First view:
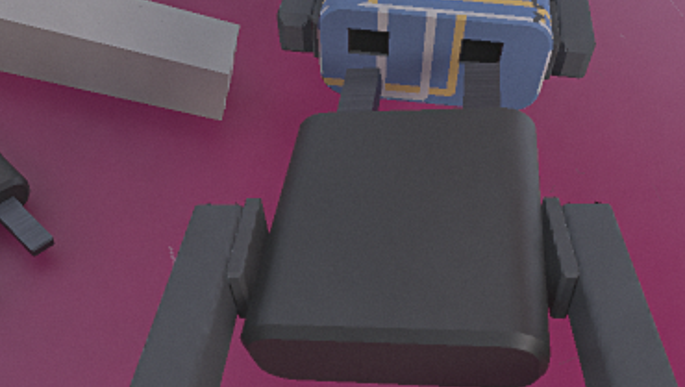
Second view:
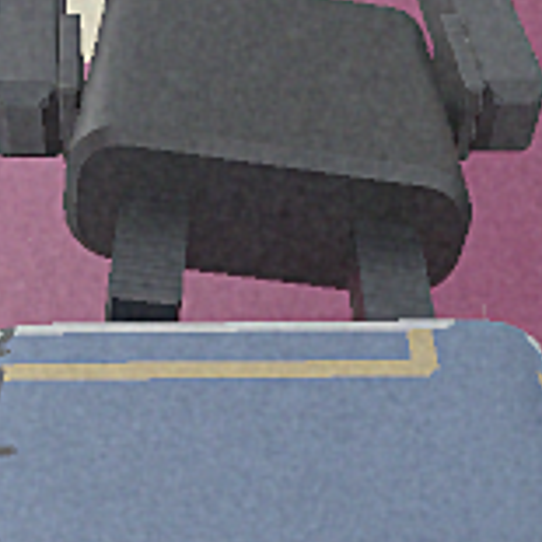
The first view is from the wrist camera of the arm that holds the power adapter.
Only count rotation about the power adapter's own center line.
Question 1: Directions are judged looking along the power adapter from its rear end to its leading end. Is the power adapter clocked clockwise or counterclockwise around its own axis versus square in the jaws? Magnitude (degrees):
Counterclockwise, 7°
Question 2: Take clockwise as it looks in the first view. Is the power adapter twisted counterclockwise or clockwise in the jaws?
Counterclockwise
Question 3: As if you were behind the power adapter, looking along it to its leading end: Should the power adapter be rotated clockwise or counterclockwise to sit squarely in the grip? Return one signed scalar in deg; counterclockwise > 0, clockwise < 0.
-7
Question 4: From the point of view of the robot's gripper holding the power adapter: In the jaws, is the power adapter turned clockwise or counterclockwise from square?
Counterclockwise
